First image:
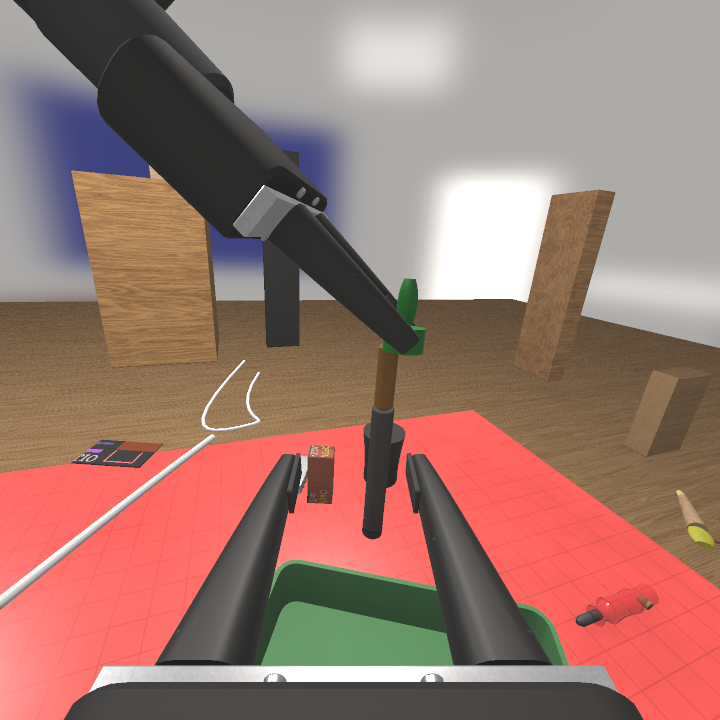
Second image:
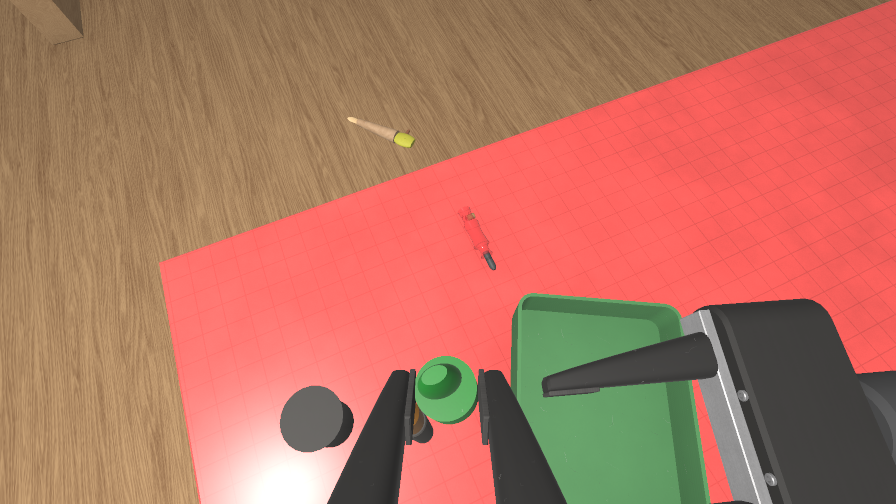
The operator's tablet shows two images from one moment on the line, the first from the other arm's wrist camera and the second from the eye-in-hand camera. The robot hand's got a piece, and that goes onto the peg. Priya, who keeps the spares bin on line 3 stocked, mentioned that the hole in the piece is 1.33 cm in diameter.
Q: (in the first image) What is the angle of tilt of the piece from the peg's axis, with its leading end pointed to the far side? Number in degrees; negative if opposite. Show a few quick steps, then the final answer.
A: If it were straight, the piece would be seen about 73° from end-on
It's seen about 80° from end-on
Its tail end leans 80 - 73 = 7° to the far side, so its leading end points to the near side
Answer: -7
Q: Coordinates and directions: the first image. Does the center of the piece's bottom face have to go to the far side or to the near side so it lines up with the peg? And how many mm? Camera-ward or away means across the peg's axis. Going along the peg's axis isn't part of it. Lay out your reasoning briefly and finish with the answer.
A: Leading end at [402, 351], peg at [389, 343]
Gap along the axis ≈ 1.5 mm
Pushed straight on, it lands at [402, 353]
Its miss has a component of 8.9 px to the near side
Scale that way ≈ 0.51 px/mm
Offset = 8.9 / 0.51 = 17.5 mm
Answer: 17.5 mm to the far side
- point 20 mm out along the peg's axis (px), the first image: [392, 311]
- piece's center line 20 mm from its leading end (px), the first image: [406, 315]
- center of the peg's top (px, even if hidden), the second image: [402, 412]
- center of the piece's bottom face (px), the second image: [449, 392]
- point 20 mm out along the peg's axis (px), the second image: [396, 407]
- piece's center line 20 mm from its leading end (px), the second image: [442, 384]
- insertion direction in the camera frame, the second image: [0.00, 0.43, 0.90]
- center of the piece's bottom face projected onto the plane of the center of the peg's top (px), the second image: [449, 393]
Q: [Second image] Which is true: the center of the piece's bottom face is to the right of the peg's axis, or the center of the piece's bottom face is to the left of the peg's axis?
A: right
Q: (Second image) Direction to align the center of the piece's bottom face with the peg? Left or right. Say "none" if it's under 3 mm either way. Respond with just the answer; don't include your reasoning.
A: left
